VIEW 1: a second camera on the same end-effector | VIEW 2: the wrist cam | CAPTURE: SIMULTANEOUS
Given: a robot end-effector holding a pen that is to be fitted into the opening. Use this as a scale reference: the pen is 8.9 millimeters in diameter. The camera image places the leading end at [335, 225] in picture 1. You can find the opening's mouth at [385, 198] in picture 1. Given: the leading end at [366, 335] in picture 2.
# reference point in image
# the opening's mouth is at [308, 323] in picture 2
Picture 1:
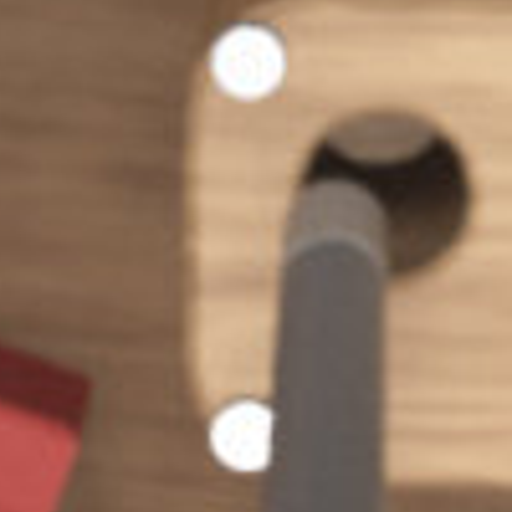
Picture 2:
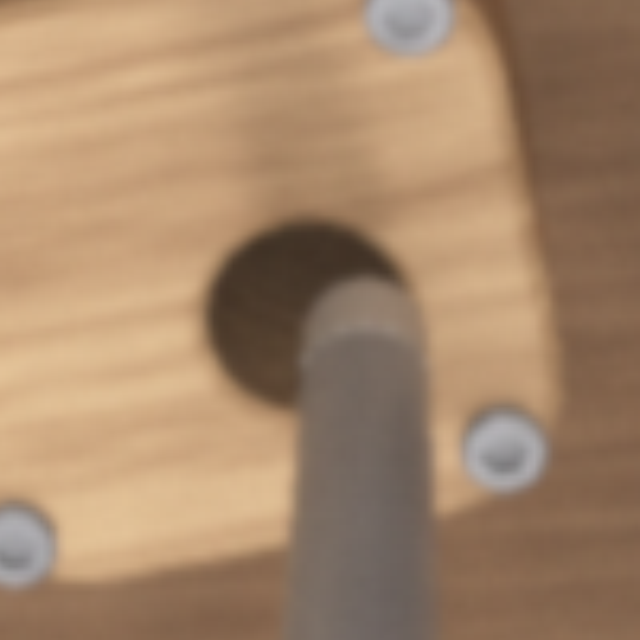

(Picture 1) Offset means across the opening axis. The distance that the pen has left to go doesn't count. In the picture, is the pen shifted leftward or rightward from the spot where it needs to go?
It's shifted leftward.
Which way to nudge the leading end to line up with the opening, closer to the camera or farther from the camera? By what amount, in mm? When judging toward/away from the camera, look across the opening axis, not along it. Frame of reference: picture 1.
0 mm
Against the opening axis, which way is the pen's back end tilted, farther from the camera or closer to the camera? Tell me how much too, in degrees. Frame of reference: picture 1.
farther, 6°
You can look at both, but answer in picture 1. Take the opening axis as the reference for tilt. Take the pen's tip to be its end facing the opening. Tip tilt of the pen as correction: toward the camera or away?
As correction, the tip should be tilted 6° away from the camera.
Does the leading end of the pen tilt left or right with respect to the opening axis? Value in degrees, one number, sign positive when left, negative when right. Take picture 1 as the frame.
-1
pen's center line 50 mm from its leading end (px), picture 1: [324, 497]
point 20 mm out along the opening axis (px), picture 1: [389, 266]
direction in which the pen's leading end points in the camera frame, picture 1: [-0.01, -0.50, 0.86]
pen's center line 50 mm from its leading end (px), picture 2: [362, 578]
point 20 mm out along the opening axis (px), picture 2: [305, 436]
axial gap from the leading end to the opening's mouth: 6 mm
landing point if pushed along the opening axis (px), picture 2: [365, 303]
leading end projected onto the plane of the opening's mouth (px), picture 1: [335, 205]
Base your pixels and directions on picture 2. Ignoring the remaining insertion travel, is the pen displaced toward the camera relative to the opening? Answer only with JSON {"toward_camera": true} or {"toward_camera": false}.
{"toward_camera": true}
